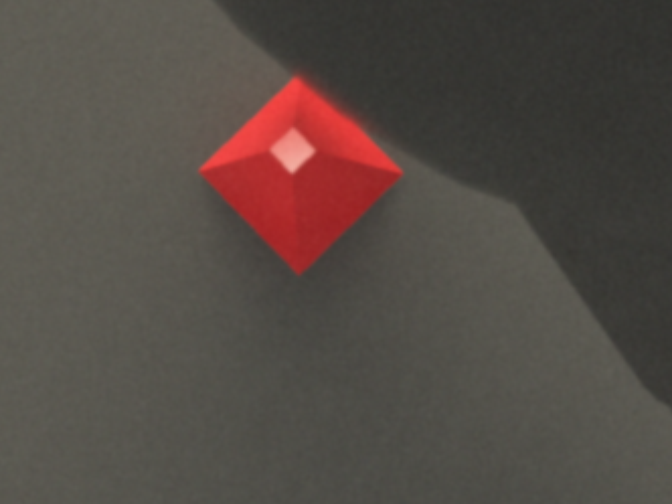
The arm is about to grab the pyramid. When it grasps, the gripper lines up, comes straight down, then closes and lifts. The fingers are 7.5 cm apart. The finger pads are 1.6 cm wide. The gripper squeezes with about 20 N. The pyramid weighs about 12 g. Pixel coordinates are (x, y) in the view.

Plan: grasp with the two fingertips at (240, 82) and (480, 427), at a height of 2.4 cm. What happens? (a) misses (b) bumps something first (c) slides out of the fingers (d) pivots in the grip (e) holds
e
